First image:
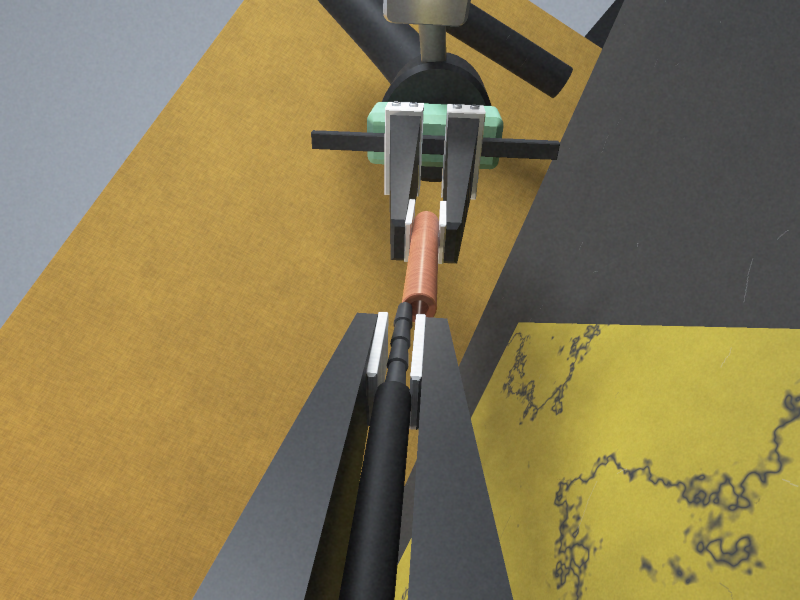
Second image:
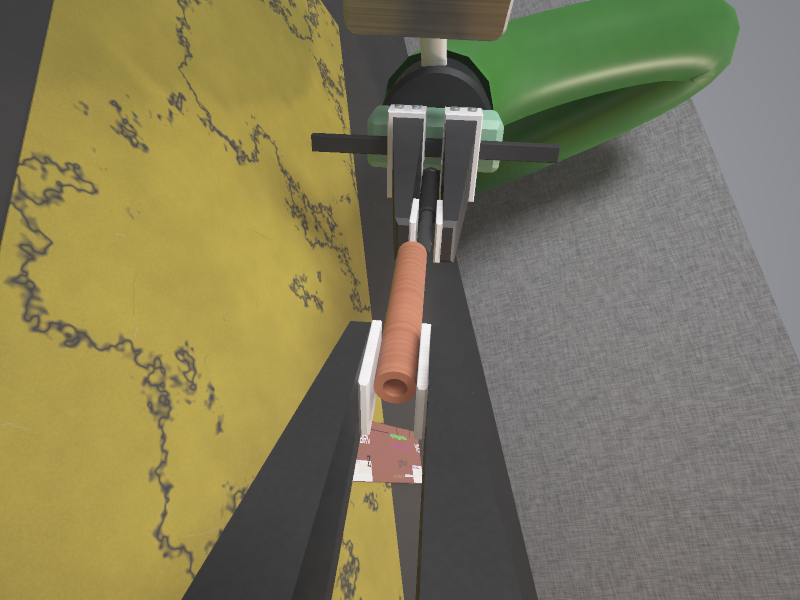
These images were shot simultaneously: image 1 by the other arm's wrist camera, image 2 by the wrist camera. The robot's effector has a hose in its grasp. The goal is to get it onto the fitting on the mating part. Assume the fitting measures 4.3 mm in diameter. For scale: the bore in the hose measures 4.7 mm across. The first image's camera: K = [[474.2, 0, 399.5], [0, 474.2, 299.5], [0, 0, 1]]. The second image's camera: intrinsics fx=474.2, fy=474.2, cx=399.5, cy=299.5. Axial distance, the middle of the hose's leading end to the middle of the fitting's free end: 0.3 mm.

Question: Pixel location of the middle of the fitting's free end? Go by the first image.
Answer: (405, 308)
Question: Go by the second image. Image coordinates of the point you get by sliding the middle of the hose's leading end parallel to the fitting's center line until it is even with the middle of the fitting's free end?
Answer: (412, 253)
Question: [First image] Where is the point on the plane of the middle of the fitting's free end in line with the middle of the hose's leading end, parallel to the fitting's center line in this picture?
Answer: (418, 309)
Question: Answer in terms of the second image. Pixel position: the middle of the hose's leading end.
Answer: (412, 253)
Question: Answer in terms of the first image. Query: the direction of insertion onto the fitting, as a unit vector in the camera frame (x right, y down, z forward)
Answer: [-0.08, 0.54, -0.84]
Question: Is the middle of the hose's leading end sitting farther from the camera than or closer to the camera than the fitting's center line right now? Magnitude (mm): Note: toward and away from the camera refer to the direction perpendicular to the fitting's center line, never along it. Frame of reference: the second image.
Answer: Farther, 0.4 mm
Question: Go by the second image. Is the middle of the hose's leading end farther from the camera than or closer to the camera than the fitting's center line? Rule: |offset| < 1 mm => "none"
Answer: none
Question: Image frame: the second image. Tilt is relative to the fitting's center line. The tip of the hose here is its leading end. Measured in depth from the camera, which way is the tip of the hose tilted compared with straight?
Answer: Toward the camera
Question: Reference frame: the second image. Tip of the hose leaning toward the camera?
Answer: Yes
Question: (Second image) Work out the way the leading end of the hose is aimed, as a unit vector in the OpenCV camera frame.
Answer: [0.08, -0.56, 0.83]
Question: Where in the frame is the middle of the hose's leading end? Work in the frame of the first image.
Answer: (418, 308)
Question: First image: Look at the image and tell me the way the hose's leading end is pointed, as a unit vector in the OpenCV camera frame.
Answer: [-0.08, 0.51, -0.86]
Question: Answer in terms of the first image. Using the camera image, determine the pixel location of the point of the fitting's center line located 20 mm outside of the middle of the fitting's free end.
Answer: (410, 266)
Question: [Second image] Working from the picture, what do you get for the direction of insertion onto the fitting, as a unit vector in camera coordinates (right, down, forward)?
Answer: [0.08, -0.53, 0.85]
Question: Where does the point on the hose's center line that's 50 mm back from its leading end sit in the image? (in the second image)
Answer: (396, 375)
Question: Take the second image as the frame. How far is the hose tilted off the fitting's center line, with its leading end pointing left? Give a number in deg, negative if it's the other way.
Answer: 0
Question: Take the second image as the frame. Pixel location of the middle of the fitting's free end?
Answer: (423, 253)
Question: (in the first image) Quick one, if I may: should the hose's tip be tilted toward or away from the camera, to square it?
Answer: Away
